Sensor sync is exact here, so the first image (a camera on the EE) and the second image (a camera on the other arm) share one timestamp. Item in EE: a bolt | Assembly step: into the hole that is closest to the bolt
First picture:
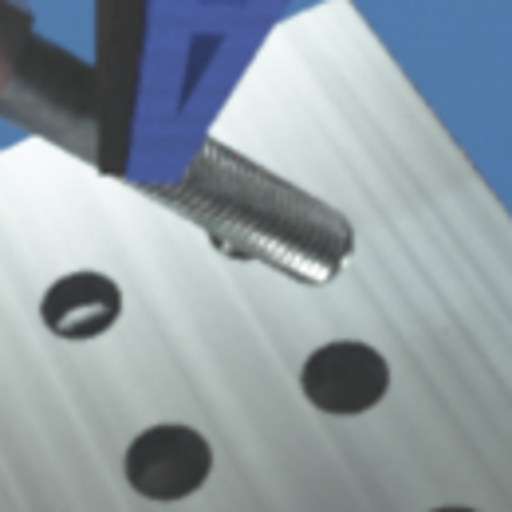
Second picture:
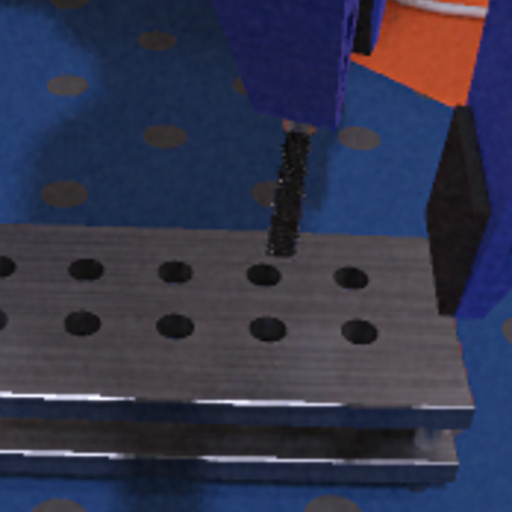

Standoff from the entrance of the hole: 0.0166 m
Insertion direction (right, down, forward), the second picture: [-0.02, 0.75, 0.66]
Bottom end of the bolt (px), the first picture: (322, 249)
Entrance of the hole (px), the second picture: (268, 329)
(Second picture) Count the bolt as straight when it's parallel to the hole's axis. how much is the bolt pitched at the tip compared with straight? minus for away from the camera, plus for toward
+32°
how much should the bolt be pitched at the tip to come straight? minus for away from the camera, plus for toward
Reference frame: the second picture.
-32°
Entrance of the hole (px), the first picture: (344, 377)
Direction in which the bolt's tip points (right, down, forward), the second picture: [-0.13, 0.98, 0.17]
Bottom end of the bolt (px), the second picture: (280, 257)
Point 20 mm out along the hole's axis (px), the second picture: (278, 241)
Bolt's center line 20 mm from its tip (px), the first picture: (145, 147)
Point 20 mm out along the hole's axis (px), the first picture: (322, 228)
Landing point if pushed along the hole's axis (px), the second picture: (271, 329)
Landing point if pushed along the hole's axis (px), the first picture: (341, 370)
